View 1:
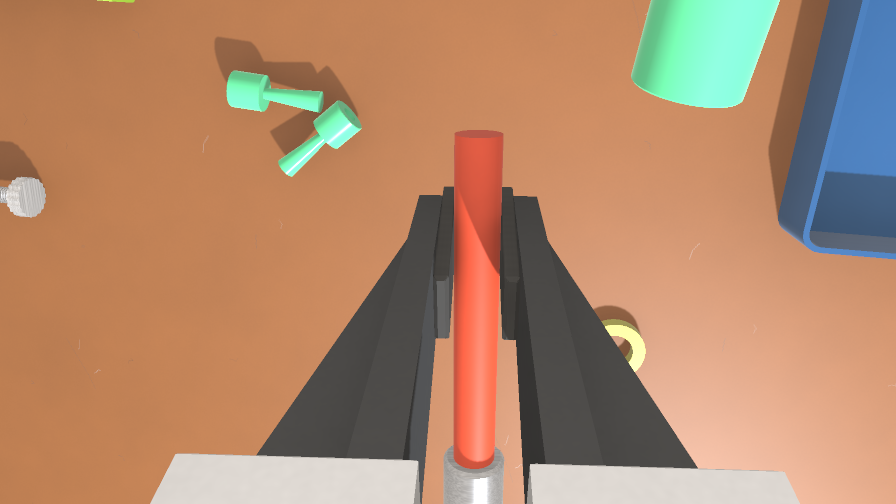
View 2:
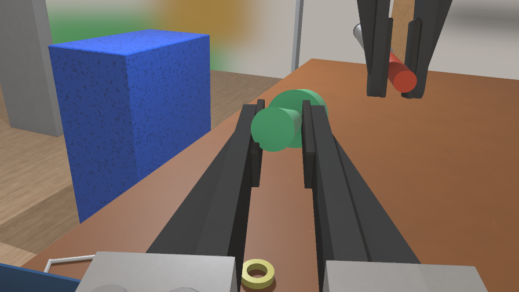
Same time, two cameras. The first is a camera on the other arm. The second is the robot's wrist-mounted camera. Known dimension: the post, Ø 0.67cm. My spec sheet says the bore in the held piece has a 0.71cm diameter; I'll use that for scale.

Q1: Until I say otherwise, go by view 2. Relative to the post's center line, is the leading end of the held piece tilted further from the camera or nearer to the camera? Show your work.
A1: Leading end at [302, 115]
30 mm back along its center line: [282, 124]
If it were straight, that would be at [296, 153]
The difference has a component of 30.3 px nearer to the camera
At about 4.0 px/mm, that's 30.3 / 4.0 = 7.6 mm
Its back end leans asin(7.6 / 30) = 15° that way, so its leading end points further from the camera
So: further
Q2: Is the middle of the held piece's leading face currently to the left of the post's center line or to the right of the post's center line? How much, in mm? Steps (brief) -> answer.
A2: Leading end at [302, 115], post at [405, 81]
Gap along the axis ≈ 5.2 mm
Pushed straight on, it lands at [303, 110]
Its miss has a component of 105.7 px to the left
Scale that way ≈ 3.33 px/mm
Offset = 105.7 / 3.33 = 31.7 mm
So: left, 31.7 mm
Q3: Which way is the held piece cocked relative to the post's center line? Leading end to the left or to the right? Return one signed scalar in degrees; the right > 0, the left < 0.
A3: +2
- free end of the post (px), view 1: [478, 133]
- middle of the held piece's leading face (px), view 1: [685, 87]
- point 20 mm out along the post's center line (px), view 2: [420, 99]
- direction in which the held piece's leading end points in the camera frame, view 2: [0.26, -0.15, 0.95]
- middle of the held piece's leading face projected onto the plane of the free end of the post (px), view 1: [681, 123]
